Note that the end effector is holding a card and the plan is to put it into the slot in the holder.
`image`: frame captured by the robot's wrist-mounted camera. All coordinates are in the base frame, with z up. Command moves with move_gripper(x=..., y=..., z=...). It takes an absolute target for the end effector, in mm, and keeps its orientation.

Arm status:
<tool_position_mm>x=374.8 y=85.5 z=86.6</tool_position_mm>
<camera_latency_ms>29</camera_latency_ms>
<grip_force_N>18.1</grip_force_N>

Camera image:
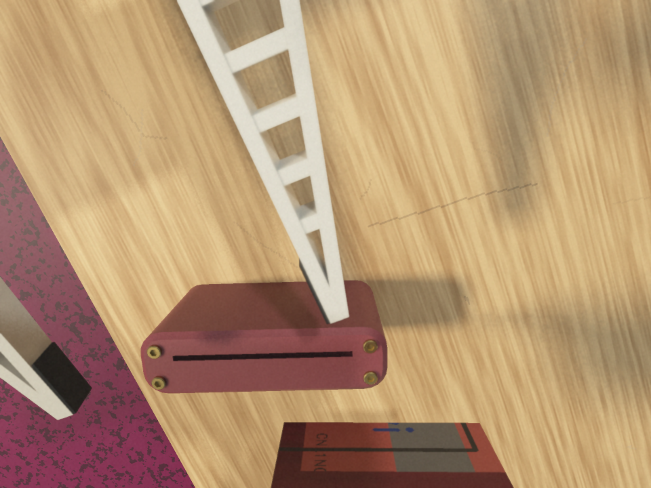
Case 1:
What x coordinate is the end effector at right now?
374.8

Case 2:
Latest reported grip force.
18.1 N
